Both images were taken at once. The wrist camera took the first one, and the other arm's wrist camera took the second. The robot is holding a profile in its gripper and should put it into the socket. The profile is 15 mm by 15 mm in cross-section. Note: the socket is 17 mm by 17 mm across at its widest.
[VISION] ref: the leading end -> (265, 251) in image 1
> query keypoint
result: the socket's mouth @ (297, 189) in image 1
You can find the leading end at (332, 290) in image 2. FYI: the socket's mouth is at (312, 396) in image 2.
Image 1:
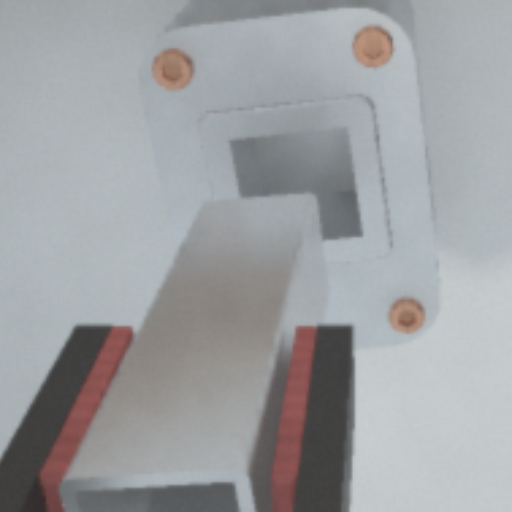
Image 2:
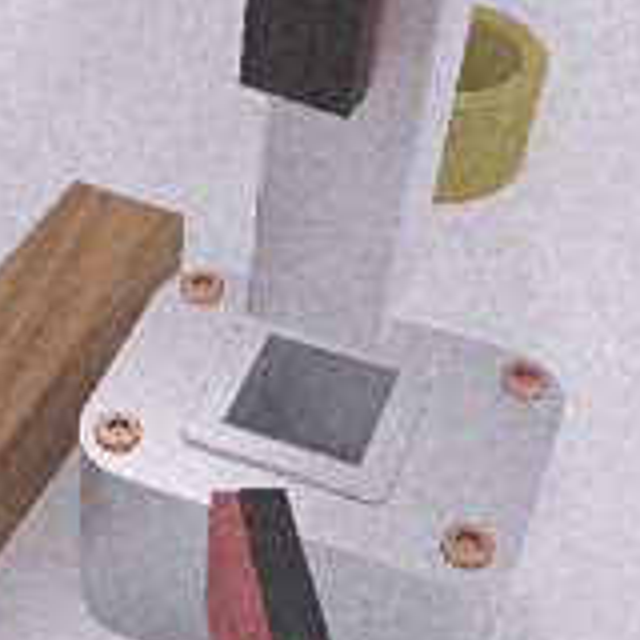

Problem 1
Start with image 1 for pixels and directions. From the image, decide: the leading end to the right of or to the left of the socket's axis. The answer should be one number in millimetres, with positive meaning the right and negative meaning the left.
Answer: -2.0
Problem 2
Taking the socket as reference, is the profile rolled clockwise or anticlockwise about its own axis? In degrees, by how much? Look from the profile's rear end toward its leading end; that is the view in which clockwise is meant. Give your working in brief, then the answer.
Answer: Across its leading end, its midline runs from (208, 255) to (323, 246)
Matched to the socket, that would run from (208, 256) to (323, 245)
So it's rolled about 1° clockwise
=> 1° clockwise
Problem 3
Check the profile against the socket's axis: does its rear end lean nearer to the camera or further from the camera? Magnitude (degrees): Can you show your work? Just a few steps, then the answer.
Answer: Leading end at (265, 251)
50 mm back along its center line: (190, 482)
If it were straight, that would be at (200, 482)
The difference has a component of 2.7 px further from the camera
At about 9.27 px/mm, that's 2.7 / 9.27 = 0.3 mm
Its rear end leans asin(0.3 / 50) = 0° that way
=> 0°
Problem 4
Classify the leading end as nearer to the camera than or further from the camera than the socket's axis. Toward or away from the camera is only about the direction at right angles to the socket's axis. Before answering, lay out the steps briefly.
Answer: Image 1: leading end at (265, 251), socket at (297, 189)
Image 2: leading end at (332, 290), socket at (312, 396)
Let g be the gap along the axis, d the offset away from image 1's camera, and s the offset to the right in image 1
s ≈ -2.0 mm
In image 1 it looks 8.7 mm out along the axis: 0.36 g + 0.93 d + 0.02 s = 8.7
In image 2 it looks 11.7 mm out along the axis: 0.7 g - 0.41 d + 0.59 s = 11.7
Solving: g = 19.5 mm, d = 1.9 mm
=> Further
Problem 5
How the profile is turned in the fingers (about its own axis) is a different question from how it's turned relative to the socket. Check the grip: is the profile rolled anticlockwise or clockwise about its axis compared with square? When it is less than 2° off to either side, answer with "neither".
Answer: Anticlockwise
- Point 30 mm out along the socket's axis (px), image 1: (275, 277)
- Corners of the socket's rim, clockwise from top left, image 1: (229, 140), (347, 126), (363, 236), (249, 248)
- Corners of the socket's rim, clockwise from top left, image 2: (268, 332), (400, 371), (359, 467), (221, 423)
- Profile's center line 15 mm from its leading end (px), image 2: (348, 181)
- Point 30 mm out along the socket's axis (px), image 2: (343, 199)
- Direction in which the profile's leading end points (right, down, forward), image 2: [0.03, 0.66, 0.75]
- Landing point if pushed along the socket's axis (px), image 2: (312, 413)
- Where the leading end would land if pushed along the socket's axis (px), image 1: (280, 196)
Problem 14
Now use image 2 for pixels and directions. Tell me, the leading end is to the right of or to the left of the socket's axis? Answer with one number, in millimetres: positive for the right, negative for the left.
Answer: 0.3
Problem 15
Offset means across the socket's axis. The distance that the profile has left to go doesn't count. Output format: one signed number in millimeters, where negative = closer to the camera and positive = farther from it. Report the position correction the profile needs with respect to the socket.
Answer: 2.7
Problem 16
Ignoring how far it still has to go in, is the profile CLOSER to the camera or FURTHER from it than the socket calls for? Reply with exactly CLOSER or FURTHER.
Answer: CLOSER
